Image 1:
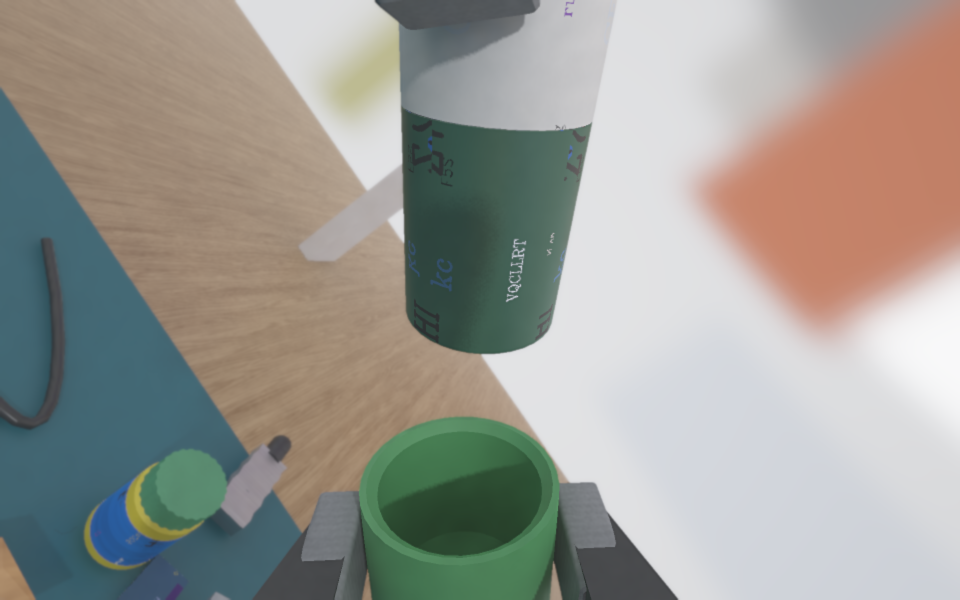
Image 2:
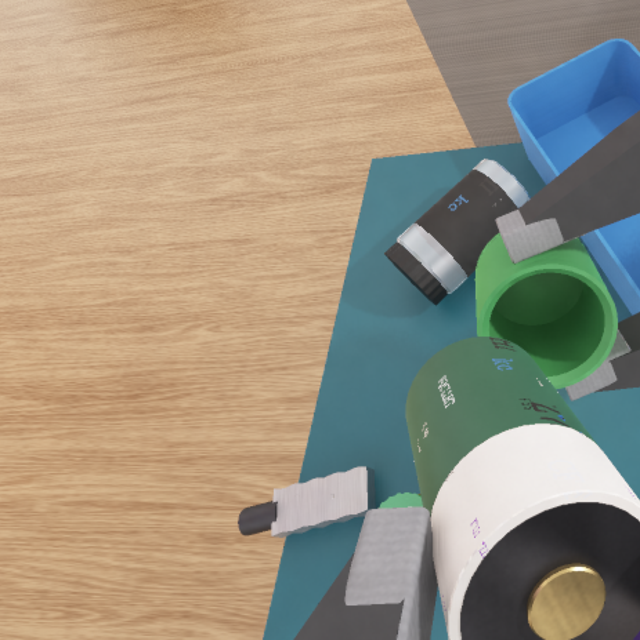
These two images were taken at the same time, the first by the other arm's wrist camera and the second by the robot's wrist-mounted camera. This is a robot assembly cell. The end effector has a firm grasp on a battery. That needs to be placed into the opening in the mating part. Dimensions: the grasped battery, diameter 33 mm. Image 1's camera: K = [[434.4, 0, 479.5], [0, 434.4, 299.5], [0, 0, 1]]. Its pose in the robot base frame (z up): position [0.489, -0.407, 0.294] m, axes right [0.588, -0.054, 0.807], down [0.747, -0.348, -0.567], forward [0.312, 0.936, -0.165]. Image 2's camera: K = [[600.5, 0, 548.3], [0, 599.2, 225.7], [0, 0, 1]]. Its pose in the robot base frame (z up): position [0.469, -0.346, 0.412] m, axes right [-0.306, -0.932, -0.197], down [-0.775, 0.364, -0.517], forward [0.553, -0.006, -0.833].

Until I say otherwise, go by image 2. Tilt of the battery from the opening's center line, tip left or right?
left

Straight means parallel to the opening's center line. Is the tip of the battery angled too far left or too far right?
Too far left

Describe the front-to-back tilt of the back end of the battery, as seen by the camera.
Leaning toward the camera

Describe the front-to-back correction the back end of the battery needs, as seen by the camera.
Leaning away from the camera

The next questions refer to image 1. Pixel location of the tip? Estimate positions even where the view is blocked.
x=479, y=308

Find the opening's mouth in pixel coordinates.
x=460, y=475

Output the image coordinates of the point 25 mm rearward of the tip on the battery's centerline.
x=488, y=202

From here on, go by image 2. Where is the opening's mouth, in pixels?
x=548, y=329

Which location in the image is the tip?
x=477, y=402

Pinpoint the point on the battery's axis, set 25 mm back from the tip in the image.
x=502, y=460

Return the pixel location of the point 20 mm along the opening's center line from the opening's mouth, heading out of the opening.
x=558, y=367

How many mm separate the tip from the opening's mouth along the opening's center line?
29 mm

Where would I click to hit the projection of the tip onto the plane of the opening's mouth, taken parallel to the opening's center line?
x=475, y=341

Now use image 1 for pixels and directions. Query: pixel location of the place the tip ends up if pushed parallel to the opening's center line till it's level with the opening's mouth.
x=479, y=415

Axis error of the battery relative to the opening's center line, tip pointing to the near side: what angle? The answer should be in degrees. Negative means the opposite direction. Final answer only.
-13

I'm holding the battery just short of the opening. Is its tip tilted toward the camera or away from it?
Away from the camera.
